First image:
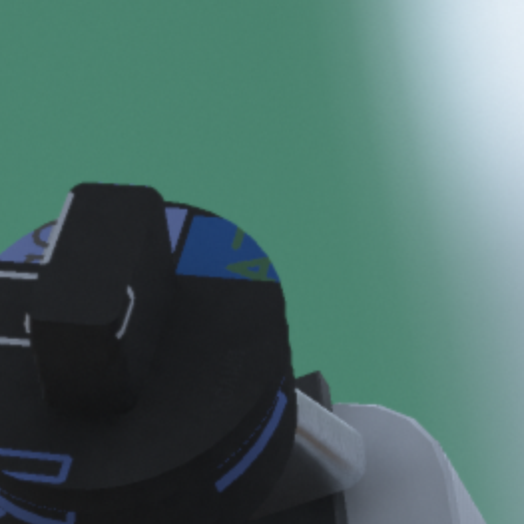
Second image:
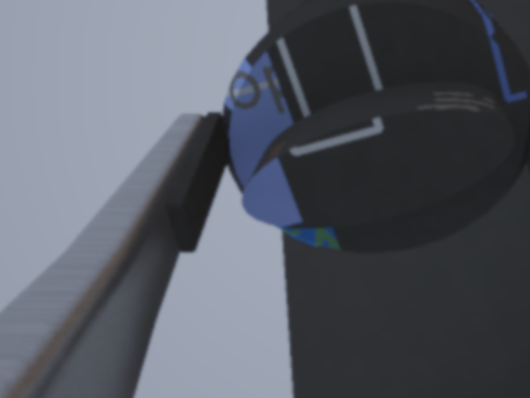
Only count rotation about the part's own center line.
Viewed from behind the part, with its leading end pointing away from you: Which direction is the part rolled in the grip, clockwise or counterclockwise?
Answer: Counterclockwise
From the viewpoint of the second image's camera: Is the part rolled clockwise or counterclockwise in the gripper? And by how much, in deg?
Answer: Counterclockwise, 17 deg
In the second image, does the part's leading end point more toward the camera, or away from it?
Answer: Away
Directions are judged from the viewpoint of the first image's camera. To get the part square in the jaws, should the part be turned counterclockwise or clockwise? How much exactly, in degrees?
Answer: Counterclockwise, 17 deg
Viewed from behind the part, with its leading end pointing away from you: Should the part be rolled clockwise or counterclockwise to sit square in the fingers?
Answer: Clockwise
